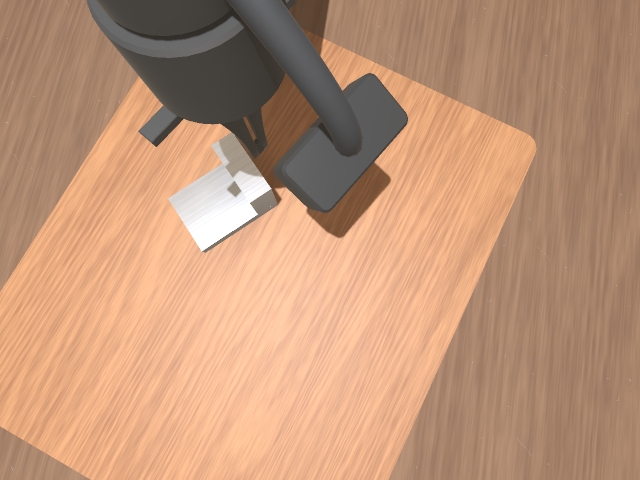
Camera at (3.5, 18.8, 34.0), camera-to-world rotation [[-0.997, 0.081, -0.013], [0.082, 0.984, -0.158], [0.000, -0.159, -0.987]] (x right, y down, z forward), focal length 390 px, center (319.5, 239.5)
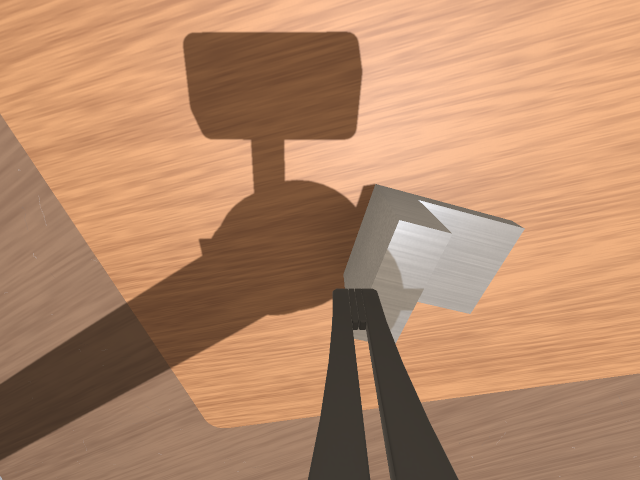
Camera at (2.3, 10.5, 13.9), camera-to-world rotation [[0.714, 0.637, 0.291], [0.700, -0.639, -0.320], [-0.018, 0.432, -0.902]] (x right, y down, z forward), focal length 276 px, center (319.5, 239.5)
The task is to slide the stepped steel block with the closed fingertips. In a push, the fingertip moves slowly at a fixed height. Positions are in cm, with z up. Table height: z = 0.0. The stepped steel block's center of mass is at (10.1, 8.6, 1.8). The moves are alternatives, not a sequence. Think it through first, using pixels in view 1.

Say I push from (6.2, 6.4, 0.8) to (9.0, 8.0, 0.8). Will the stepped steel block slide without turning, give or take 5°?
Center of mass: (233, 189)
Path: (278, 165) to (248, 184)
The line of the push goes through the center of mass.
That leaves almost no lever to turn it.
Answer: Yes.

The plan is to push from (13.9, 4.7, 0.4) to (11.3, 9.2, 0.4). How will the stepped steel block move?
Center of mass: (233, 189)
Path: (192, 154) to (223, 201)
Looking along the push, its line passes 1.4 cm right of the center of mass.
Pushing on the right turns it counterclockwise.
Answer: It slides, and turns counterclockwise by about 25° (seen from above).

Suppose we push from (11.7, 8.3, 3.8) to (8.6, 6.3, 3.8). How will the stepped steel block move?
Center of mass: (233, 189)
Path: (208, 180) to (244, 152)
Looking along the push, its line passes 1.2 cm left of the center of mass.
Pushing on the left turns it clockwise.
Answer: It slides, and turns clockwise by about 35° (seen from above).
